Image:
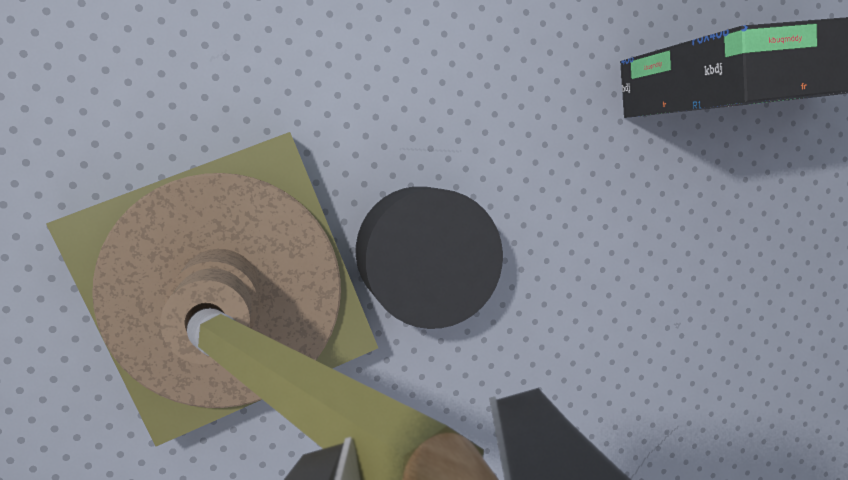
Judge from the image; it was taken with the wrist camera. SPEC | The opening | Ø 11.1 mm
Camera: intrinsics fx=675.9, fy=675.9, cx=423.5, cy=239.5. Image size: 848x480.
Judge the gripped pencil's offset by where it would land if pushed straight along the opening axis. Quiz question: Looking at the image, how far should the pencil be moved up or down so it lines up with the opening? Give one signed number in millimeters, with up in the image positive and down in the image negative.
-0.7 mm
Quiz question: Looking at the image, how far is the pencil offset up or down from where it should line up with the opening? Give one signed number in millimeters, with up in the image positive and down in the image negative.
+0.7 mm
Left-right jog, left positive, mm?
1.4 mm
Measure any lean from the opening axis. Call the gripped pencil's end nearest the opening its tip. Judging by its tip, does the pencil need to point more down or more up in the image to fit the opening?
up
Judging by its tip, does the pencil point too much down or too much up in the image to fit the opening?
down
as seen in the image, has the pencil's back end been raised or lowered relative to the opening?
it's been raised.
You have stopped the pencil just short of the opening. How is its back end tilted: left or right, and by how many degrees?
Right, 15°
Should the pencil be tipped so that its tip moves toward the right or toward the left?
Its tip should move toward the right.
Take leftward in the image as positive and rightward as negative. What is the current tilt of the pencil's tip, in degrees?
15°
